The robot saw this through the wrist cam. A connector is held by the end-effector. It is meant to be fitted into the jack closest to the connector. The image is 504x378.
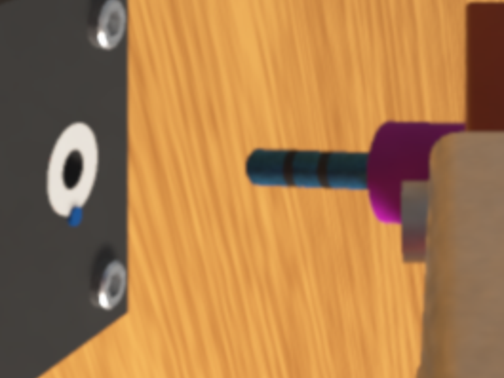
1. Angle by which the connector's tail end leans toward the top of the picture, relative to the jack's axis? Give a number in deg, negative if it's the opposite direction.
7
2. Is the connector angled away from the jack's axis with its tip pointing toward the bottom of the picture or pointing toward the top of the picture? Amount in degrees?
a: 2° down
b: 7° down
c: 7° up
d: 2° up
b
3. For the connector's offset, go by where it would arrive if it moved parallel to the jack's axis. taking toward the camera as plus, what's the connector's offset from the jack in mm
+1 mm
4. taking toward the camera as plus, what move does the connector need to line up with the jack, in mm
-1 mm
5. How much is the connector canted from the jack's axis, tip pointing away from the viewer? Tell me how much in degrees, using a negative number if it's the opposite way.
4
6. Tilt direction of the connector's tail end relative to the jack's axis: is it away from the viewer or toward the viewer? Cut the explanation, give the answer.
toward
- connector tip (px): (251, 166)
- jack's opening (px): (72, 169)
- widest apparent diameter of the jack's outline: 42 px
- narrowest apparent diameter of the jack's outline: 21 px
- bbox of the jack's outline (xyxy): [61, 148, 83, 189]
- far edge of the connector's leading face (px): (257, 167)
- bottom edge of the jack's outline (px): (68, 189)
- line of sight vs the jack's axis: 61°
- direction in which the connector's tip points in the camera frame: [-0.93, -0.03, 0.36]
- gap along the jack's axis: 19 mm
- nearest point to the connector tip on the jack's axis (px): (247, 201)
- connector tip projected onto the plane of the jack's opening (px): (75, 135)
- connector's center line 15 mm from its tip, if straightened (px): (399, 193)
